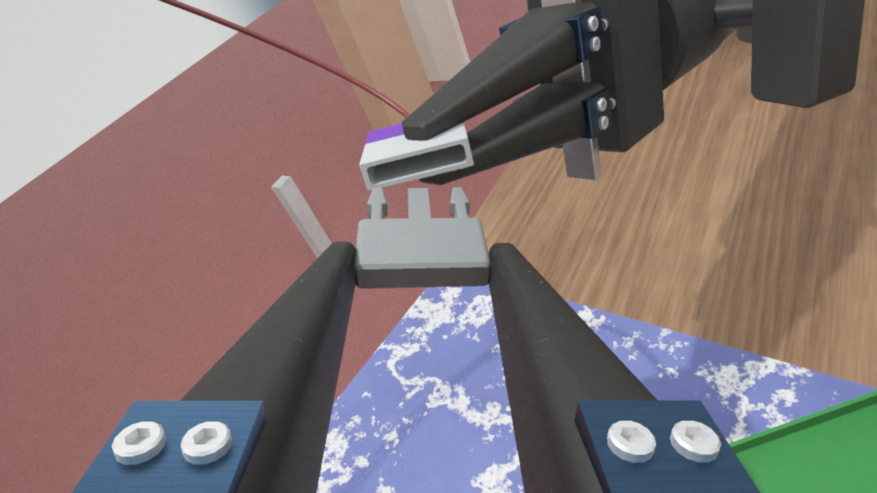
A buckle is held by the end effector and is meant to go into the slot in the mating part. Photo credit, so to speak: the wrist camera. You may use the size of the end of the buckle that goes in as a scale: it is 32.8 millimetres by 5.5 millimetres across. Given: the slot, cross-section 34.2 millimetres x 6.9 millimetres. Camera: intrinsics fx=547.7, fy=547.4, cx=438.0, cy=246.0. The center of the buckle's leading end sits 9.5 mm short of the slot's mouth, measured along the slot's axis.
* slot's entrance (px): (416, 164)
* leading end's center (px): (417, 194)
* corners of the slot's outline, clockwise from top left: (365, 167), (463, 143), (467, 162), (371, 185)
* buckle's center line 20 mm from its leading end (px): (420, 227)
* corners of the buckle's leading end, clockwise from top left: (372, 187), (462, 186), (461, 201), (373, 202)
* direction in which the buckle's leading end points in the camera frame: [-0.07, -0.58, 0.81]
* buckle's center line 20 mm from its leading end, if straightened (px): (417, 220)
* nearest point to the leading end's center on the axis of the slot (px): (416, 174)
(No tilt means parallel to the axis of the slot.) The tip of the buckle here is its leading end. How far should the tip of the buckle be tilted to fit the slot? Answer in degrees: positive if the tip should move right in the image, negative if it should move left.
+2.6°
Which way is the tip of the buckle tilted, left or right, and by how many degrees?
Left, 2.6 degrees
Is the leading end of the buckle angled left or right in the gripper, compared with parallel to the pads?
left
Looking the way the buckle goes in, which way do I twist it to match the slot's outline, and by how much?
Counterclockwise, 15.3°
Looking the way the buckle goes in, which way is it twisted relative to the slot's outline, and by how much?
Clockwise, 15.3°
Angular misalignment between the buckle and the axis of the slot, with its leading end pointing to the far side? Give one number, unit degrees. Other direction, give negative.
-7.3
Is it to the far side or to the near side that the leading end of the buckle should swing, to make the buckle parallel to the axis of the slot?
far side
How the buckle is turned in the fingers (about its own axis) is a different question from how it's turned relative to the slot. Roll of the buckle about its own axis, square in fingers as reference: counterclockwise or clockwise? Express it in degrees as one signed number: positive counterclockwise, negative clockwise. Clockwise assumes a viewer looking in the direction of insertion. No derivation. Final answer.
-0.2
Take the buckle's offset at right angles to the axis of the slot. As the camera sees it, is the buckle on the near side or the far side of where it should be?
the far side
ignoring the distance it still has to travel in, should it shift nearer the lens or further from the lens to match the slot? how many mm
nearer the lens, 7 mm
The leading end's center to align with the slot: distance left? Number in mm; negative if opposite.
1
